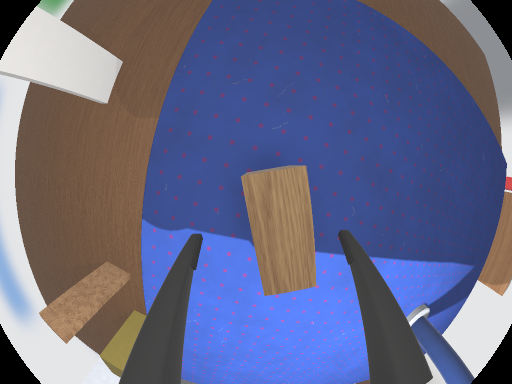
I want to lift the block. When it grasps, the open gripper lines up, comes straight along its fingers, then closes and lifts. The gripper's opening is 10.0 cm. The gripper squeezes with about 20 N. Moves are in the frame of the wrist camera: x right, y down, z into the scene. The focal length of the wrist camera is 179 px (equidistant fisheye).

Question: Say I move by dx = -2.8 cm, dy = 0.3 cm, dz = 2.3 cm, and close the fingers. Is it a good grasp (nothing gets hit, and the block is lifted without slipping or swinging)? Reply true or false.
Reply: false
